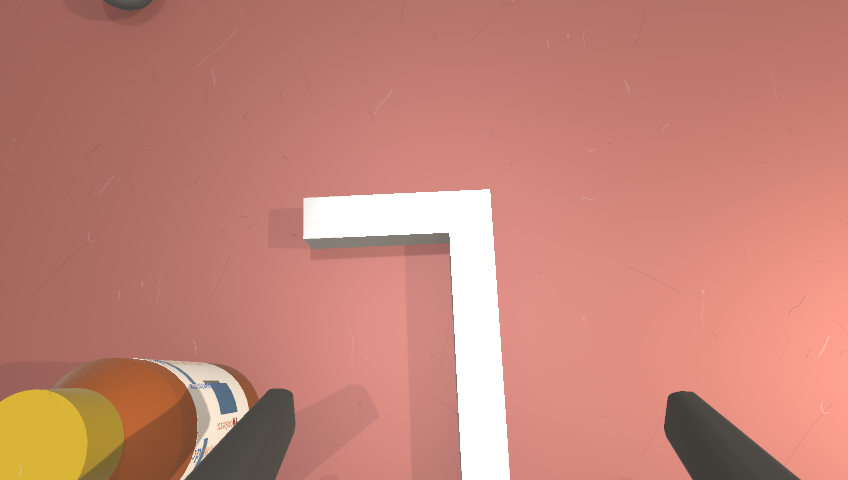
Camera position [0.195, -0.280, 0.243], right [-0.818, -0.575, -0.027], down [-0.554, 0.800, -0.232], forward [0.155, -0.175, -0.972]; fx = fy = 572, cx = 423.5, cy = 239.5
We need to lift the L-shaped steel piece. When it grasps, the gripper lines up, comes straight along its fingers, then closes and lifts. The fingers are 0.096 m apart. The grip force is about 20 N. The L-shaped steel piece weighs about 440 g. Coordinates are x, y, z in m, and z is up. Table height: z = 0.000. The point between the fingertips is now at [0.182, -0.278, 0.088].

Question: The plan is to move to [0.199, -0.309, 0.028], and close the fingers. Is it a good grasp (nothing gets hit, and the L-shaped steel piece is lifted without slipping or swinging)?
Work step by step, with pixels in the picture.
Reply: Open fingertips: [349, 305] and [606, 306]
Their height above the table: 0.028 m
Way in: clear.
Between the pads: nothing. They close 0.007 m short of it.
Answer: No.

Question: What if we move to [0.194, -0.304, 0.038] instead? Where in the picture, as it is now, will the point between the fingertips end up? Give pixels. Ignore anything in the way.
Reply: [482, 322]
